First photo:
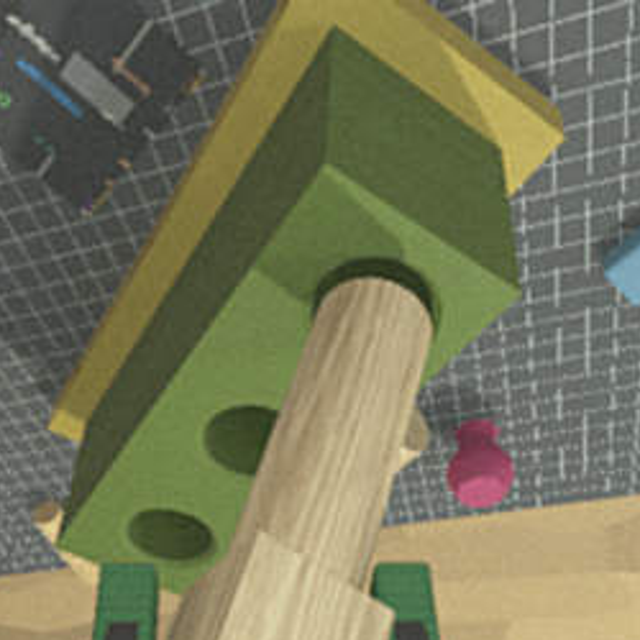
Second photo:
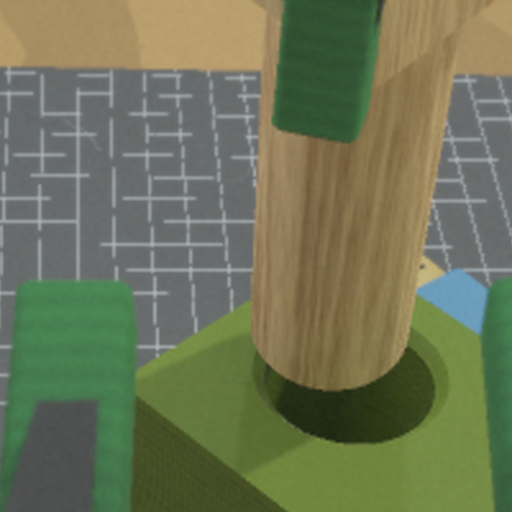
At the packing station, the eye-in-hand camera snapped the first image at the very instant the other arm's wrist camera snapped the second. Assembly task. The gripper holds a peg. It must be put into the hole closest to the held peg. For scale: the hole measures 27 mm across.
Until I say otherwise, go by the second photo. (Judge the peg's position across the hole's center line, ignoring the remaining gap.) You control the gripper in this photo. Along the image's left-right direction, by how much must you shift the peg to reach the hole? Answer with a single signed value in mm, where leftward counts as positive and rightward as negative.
-4.3 mm

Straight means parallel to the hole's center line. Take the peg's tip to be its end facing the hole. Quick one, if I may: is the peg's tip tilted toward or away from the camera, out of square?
Away

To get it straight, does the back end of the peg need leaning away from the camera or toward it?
Away from the camera

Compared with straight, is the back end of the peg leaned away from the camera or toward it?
Toward the camera
